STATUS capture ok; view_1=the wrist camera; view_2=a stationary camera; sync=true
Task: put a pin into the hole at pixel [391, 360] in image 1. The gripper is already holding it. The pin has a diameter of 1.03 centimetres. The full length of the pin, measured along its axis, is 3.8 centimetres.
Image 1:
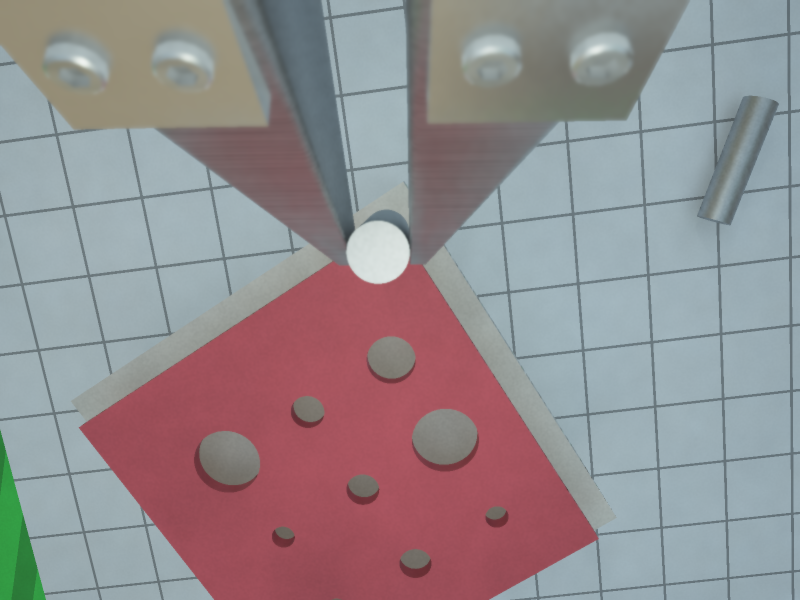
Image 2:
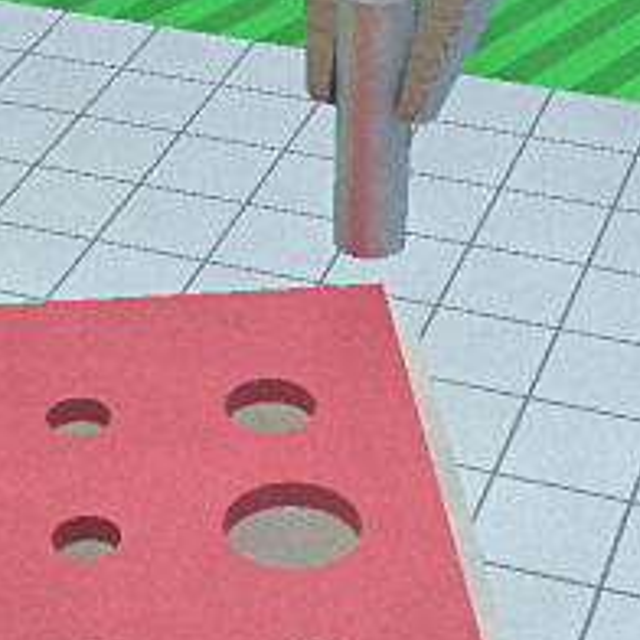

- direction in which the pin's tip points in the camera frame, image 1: [0.01, -0.19, 0.98]
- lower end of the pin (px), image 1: (386, 232)
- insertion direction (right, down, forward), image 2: [0.01, 0.81, 0.58]
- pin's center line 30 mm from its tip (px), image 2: (376, 46)

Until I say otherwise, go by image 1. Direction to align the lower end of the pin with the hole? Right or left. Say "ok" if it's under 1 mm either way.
ok

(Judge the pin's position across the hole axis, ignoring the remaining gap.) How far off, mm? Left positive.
1 mm
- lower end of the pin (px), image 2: (369, 240)
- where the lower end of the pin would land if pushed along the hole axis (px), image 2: (367, 286)
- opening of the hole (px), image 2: (270, 405)
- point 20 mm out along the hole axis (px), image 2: (270, 276)
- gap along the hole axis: 8 mm

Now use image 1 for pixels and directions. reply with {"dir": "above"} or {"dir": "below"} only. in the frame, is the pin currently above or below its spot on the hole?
{"dir": "above"}

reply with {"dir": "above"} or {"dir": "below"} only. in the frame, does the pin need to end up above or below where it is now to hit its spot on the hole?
{"dir": "below"}
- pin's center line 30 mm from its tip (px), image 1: (380, 246)
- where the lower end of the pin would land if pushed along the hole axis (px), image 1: (387, 229)
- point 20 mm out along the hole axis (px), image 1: (388, 386)
